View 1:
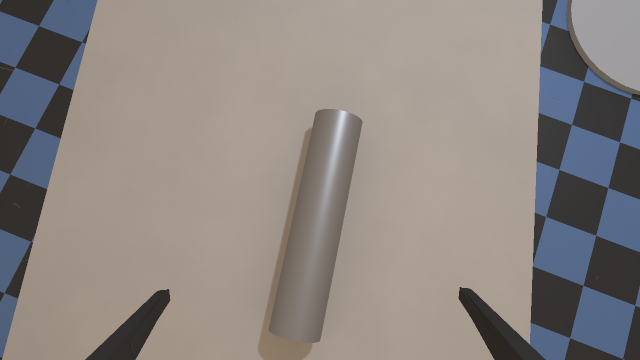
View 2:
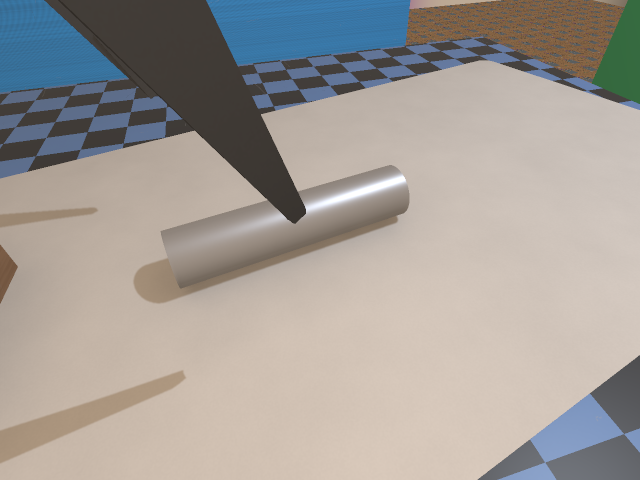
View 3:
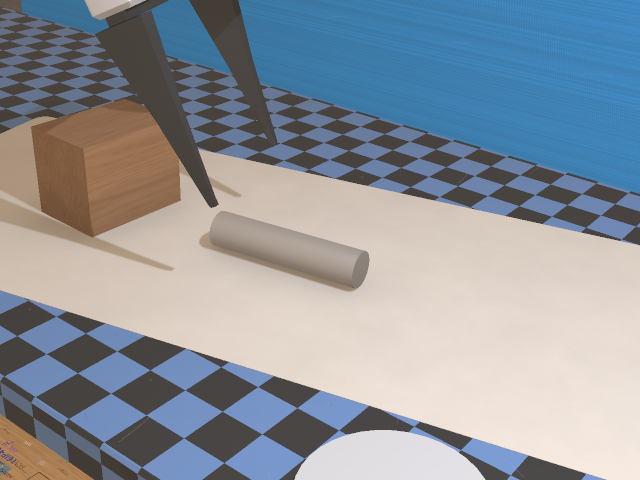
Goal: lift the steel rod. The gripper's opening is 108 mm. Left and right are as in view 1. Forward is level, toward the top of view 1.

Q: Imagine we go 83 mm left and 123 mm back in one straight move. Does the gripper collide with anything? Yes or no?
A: Yes
